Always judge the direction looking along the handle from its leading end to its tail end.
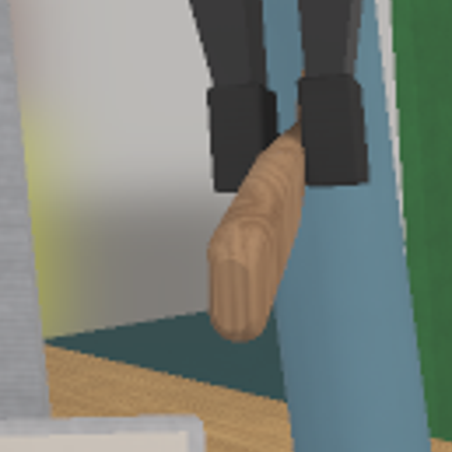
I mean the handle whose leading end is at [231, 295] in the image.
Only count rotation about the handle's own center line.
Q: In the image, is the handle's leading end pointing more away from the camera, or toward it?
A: Toward
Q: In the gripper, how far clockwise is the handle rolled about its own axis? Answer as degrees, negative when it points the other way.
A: +6.2
